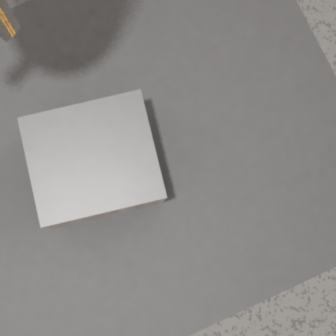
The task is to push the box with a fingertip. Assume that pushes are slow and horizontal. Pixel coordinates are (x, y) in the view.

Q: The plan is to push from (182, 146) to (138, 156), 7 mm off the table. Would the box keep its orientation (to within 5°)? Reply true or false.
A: true
